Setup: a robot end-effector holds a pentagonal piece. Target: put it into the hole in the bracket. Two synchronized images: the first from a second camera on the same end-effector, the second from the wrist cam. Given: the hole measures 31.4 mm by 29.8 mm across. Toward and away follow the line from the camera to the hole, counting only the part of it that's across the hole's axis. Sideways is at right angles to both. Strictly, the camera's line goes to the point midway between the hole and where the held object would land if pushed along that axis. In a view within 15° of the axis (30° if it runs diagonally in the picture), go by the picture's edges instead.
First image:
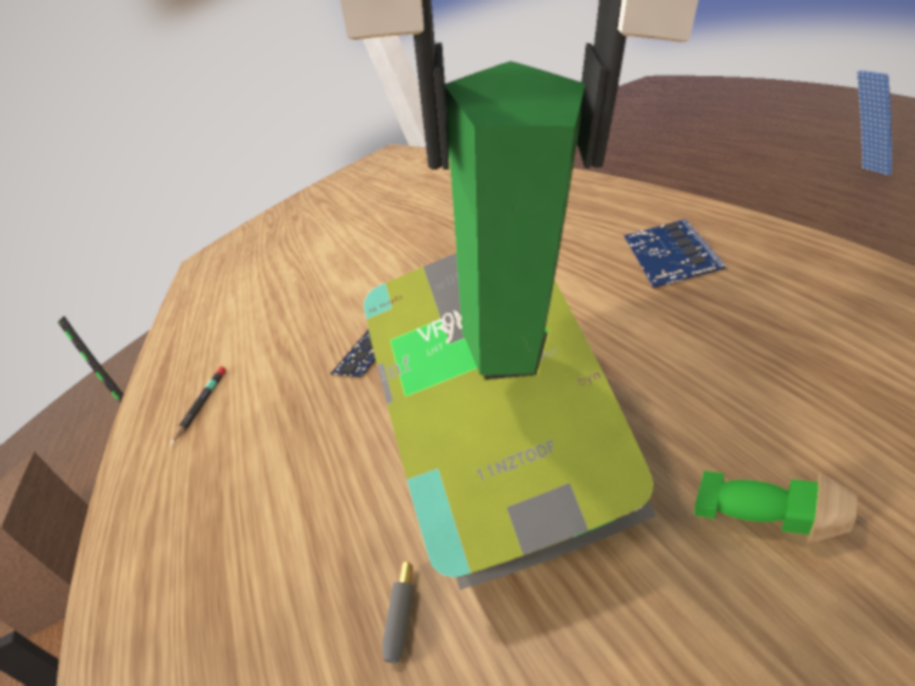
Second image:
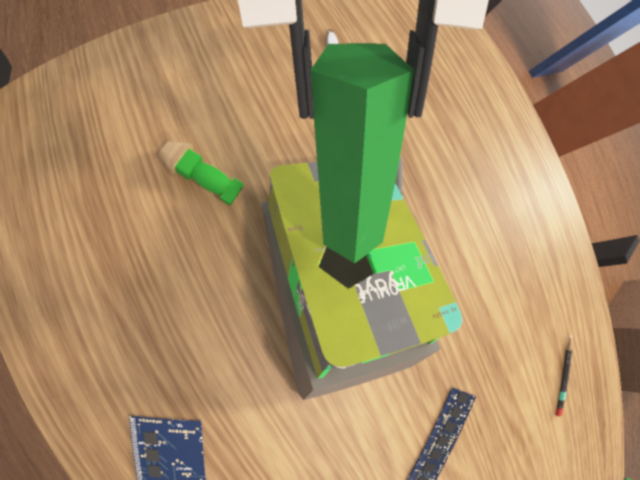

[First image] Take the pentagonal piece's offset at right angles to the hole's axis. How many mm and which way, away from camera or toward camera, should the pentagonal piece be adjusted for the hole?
6.2 mm away from the camera.
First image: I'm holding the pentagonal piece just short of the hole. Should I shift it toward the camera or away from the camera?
I should shift it away from the camera.
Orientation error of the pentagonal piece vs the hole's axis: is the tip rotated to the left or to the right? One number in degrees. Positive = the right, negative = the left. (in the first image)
-12
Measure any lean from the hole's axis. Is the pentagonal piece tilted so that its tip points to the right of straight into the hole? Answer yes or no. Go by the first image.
no
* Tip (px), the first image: (504, 342)
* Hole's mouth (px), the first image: (509, 345)
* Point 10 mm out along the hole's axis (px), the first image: (505, 332)
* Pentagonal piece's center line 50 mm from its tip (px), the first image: (510, 244)
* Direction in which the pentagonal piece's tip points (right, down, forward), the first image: [0.05, 0.52, 0.85]
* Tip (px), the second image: (352, 235)
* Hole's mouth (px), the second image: (347, 260)
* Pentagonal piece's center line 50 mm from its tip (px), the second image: (356, 166)
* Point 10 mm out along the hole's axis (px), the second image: (351, 250)
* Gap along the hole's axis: 14.5 mm
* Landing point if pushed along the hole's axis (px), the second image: (346, 250)
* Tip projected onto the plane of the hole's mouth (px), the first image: (511, 359)
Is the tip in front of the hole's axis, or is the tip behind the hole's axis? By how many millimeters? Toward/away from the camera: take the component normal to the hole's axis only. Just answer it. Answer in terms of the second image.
Behind, 5.7 mm
